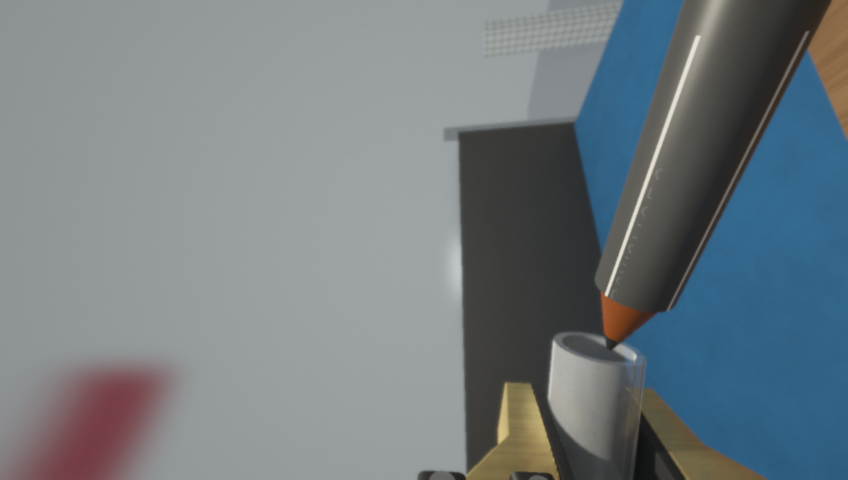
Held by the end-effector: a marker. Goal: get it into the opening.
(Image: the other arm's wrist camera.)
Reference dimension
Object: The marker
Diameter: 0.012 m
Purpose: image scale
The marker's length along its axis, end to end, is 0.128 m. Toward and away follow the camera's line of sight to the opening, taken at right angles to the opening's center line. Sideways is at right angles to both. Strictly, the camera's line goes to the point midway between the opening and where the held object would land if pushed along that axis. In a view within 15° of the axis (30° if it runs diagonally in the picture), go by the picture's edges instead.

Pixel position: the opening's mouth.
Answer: [596, 347]
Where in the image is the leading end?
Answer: [609, 347]
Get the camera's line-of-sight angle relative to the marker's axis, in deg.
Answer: 47.7°
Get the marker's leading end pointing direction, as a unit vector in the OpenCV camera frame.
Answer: [0.02, 0.86, 0.51]
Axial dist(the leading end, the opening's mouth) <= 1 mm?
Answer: Yes
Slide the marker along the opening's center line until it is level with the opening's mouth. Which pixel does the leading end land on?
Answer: [609, 352]
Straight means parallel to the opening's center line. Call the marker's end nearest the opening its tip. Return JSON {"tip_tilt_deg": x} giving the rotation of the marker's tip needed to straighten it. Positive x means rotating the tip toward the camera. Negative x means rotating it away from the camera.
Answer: {"tip_tilt_deg": 25.0}
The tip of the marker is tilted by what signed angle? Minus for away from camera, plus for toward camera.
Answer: -25.0°
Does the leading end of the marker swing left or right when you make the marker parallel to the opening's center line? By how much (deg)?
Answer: Right, 9.8°
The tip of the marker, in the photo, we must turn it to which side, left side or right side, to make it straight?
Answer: right
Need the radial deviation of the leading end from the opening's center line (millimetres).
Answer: 2.5 mm
